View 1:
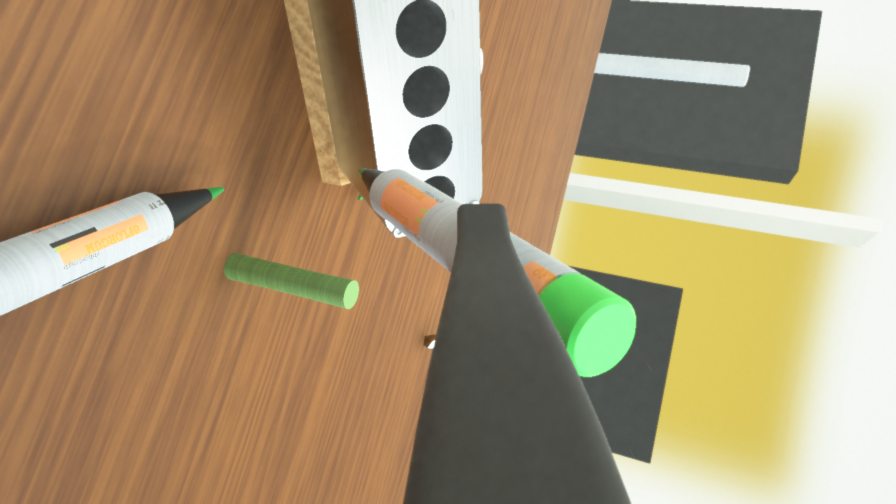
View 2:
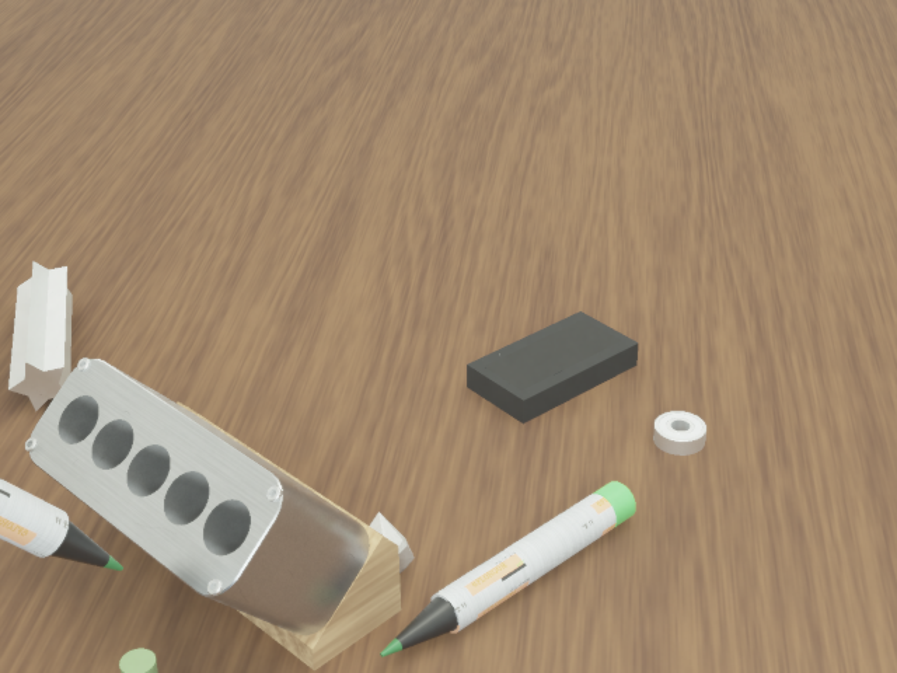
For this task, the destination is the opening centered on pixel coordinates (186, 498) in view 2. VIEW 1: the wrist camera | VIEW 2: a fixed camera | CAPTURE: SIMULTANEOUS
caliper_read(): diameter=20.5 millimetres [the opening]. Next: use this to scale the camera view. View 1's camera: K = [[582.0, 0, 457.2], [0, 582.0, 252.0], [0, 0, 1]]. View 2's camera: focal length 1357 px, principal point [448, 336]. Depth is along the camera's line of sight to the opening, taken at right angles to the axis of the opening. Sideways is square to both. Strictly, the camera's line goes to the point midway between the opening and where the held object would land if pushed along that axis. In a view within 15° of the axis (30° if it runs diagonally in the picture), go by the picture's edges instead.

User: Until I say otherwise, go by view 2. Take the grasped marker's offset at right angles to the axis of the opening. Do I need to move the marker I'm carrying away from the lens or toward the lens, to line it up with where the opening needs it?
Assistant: I need to move it toward the lens.
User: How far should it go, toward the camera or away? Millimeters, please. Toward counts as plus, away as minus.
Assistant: +7.7 mm
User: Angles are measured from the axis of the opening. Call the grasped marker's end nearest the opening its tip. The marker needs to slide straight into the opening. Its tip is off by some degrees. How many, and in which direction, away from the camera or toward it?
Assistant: 10.7 degrees, toward the camera.
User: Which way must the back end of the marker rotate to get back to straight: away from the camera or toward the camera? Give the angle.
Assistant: Toward the camera, 10.7°
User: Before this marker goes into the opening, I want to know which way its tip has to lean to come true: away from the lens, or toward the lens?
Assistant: Away from the lens
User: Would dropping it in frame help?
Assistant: No
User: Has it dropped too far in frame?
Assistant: Yes
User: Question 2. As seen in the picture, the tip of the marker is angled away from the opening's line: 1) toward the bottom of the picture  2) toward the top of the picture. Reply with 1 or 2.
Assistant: 1
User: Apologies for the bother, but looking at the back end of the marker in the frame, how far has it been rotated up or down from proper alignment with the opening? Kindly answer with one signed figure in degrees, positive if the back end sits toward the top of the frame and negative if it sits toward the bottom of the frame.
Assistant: +3.0°
